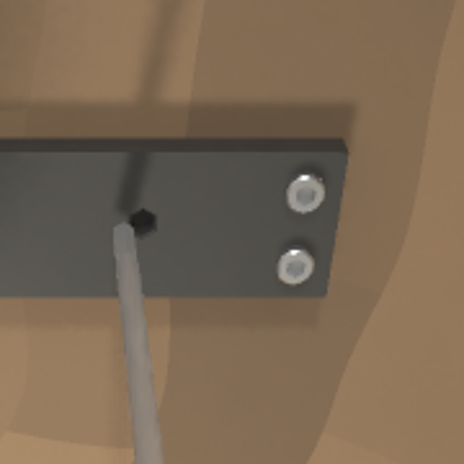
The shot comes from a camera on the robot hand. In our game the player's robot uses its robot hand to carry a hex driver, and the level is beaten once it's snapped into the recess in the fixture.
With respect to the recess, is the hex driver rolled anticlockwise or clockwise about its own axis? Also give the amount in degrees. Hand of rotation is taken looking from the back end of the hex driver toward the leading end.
Unclear from this view: somewhere between 12° clockwise and 18° anticlockwise. A closer look or another angle would help.

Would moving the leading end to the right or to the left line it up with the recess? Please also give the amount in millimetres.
2.9 mm right

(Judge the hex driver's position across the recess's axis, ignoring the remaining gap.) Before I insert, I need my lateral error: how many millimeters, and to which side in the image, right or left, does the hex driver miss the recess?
2.9 mm, left

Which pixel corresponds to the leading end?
[123, 232]

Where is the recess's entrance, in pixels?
[142, 223]

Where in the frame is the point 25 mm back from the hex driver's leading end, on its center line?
[133, 317]

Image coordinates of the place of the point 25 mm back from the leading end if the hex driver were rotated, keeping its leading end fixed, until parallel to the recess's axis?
[134, 320]

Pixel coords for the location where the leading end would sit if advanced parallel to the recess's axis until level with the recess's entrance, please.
[122, 224]

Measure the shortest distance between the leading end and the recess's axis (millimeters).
2.9
